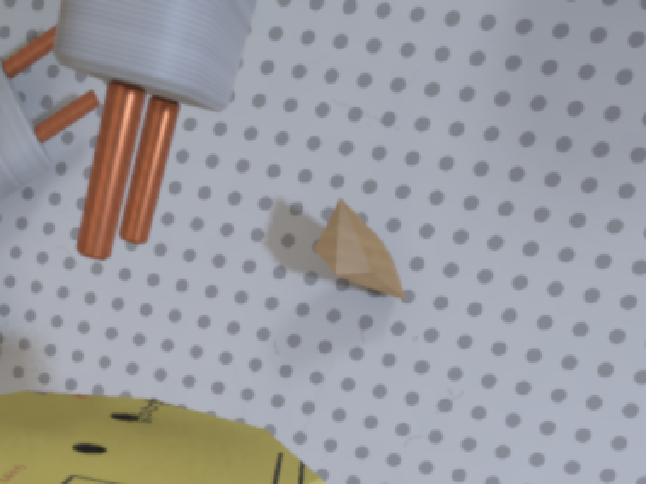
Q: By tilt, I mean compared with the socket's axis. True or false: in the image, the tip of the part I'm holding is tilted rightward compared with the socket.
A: False

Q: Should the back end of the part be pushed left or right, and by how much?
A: Left, 7.7°

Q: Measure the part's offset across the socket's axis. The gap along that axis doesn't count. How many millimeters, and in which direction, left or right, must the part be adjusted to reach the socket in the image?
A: 1.7 mm, right

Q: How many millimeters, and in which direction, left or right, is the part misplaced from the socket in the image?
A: 1.7 mm, left

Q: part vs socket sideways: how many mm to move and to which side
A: 1.7 mm, right

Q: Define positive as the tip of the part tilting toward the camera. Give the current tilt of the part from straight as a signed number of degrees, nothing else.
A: -7.4

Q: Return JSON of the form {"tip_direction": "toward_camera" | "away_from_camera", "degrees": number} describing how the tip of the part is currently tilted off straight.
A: {"tip_direction": "away_from_camera", "degrees": 7.4}
